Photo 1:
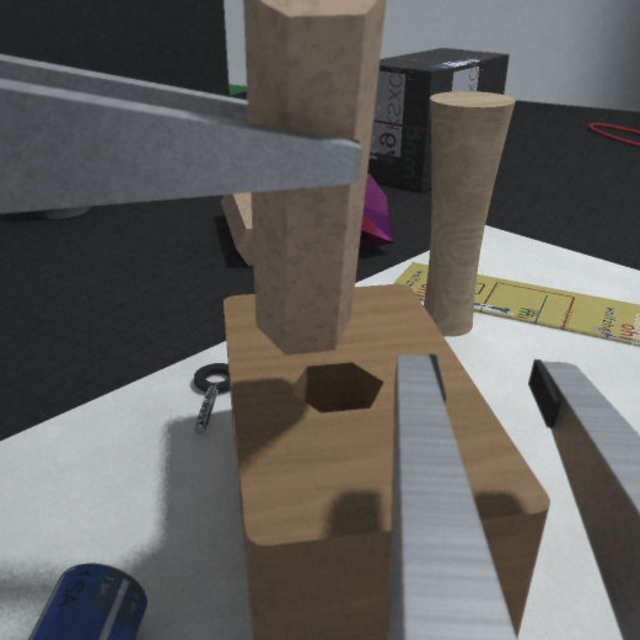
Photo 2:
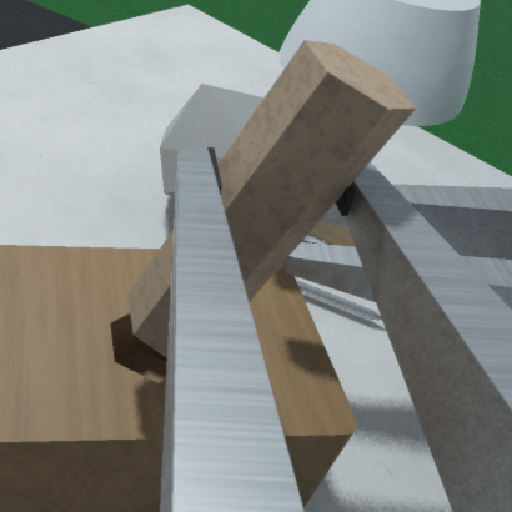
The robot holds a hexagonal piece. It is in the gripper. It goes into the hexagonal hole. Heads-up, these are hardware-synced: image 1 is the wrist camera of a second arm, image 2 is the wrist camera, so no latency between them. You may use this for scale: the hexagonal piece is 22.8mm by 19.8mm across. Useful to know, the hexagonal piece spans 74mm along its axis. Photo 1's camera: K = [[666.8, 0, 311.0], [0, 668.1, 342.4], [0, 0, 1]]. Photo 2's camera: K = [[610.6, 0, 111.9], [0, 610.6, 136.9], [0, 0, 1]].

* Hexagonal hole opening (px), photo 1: (337, 386)
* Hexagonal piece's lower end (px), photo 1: (304, 321)
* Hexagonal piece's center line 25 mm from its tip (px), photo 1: (307, 238)
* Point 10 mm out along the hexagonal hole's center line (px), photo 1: (338, 352)
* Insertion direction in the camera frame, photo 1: [0.00, 0.86, 0.51]
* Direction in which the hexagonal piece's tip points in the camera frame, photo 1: [-0.03, 0.67, 0.74]
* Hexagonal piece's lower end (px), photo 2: (167, 322)
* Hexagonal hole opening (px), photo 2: (150, 342)
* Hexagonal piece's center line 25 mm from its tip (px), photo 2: (220, 253)
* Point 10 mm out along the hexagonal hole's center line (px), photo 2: (157, 318)
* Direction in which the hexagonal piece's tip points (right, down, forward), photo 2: [-0.42, 0.75, 0.51]
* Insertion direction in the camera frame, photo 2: [-0.13, 0.81, 0.57]
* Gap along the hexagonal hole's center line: 19.0 mm
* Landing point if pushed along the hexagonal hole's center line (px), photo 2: (154, 369)
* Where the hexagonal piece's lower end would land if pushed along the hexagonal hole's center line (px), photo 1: (304, 388)
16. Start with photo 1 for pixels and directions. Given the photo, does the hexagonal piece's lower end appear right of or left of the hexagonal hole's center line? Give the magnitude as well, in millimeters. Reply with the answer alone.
8.2 mm left
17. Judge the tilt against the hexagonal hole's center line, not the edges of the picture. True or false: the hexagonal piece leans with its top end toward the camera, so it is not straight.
True
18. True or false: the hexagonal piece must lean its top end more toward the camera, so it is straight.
False
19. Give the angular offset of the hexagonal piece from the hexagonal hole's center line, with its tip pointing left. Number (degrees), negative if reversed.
2
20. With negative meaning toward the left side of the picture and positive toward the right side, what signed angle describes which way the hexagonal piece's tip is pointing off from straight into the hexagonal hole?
-2°
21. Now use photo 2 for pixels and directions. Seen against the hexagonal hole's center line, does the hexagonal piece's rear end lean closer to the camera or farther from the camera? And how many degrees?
6 degrees farther
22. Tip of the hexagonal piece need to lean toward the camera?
No
